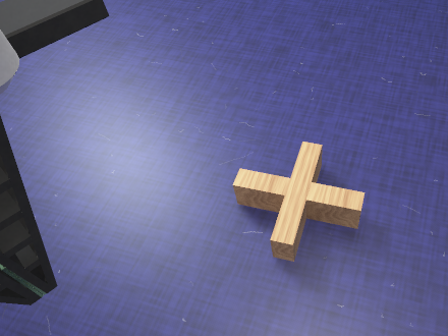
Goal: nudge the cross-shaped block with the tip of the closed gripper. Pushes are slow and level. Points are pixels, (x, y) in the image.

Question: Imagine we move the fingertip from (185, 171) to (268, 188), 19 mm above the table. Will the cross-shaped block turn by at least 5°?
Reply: No.
